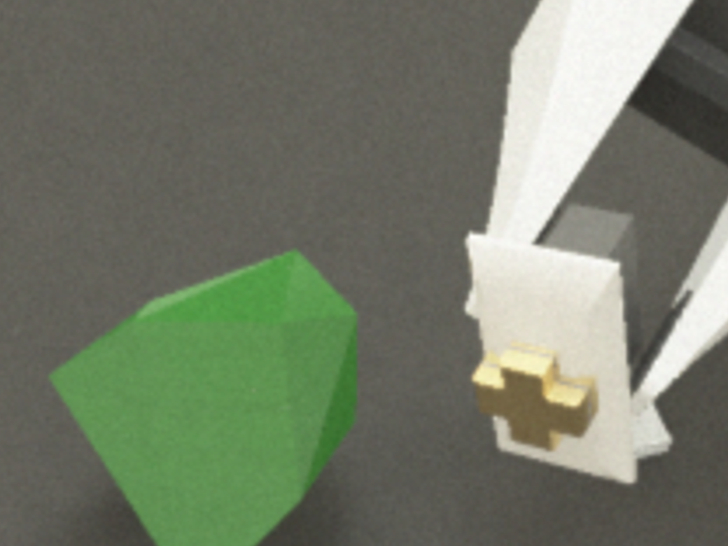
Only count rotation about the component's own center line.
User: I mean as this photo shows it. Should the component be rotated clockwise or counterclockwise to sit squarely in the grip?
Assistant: clockwise
